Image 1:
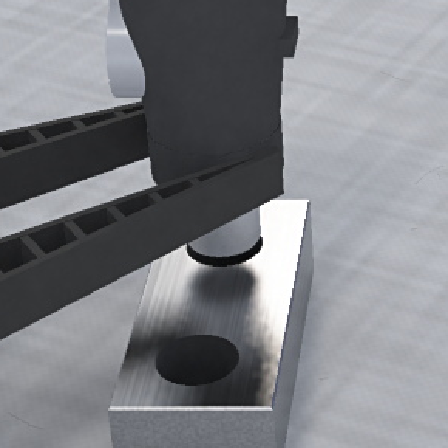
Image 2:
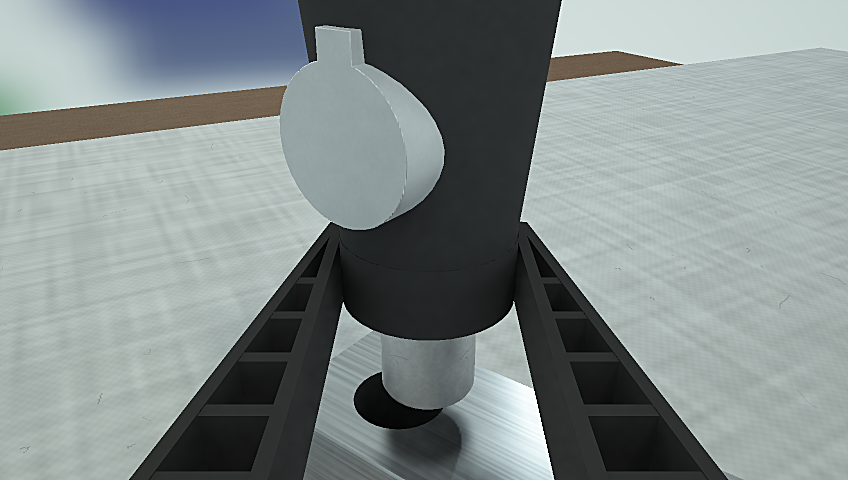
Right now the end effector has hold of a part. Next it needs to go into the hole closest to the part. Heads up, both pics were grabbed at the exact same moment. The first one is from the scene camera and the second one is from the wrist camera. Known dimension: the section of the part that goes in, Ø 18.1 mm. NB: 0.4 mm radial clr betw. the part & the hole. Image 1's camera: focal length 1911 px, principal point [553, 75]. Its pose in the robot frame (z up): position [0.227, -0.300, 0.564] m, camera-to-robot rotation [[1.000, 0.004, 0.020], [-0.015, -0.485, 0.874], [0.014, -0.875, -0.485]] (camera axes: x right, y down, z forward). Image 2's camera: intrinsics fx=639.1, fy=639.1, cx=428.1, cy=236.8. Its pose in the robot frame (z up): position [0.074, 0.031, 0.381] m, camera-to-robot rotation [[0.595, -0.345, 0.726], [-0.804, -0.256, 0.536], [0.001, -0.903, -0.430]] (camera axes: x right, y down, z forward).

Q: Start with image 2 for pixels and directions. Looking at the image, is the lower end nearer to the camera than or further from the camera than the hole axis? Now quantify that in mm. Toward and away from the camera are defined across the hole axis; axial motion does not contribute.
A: 3.1 mm nearer
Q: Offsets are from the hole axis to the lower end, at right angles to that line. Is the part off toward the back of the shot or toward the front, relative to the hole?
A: Toward the front
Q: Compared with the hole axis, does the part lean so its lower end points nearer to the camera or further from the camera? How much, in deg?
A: 0 degrees
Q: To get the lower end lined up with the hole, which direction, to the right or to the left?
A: Left
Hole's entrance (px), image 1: [224, 244]
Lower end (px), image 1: [223, 236]
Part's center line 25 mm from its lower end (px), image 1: [216, 149]
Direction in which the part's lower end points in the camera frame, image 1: [-0.02, 0.87, 0.49]
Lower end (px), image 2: [428, 380]
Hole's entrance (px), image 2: [399, 397]
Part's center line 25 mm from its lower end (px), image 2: [428, 268]
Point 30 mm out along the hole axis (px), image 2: [396, 268]
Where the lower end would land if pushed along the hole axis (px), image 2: [428, 406]
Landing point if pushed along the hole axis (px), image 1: [225, 259]
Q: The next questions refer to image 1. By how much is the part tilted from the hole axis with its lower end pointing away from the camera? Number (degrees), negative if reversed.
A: 0
